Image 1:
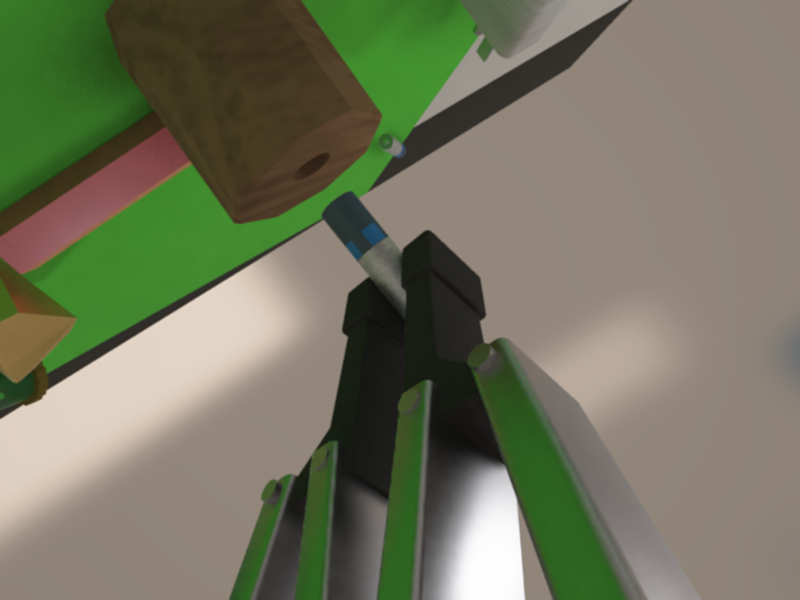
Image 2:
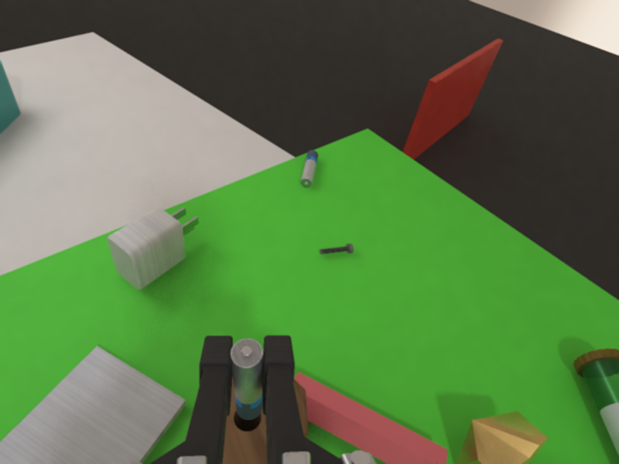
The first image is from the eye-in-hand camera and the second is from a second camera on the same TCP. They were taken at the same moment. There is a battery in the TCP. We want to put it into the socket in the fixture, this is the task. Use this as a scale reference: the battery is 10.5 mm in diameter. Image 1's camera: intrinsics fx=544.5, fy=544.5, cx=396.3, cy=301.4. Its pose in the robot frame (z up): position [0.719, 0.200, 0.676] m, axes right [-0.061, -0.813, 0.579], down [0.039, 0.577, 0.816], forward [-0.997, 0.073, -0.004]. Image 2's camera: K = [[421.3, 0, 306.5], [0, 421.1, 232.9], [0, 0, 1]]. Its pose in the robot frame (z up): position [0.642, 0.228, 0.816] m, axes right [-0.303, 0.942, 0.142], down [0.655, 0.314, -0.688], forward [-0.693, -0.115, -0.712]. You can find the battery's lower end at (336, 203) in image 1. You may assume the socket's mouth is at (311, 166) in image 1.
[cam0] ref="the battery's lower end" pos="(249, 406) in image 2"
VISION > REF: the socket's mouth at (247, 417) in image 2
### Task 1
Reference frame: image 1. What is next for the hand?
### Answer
Swing the battery's tail end 4° to the left, pivoting on its tip. Then guide it straight in.
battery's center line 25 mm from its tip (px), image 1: (396, 278)
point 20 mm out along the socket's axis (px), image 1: (356, 229)
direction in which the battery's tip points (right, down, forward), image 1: [-0.63, -0.78, 0.02]
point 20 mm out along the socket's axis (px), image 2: (249, 397)
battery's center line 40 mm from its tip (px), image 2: (247, 358)
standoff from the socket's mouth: 11 mm
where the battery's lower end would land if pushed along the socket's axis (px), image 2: (248, 417)
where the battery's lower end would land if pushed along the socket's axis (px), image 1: (310, 167)
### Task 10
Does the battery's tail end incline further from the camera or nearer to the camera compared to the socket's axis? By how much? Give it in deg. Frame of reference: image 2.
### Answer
0°
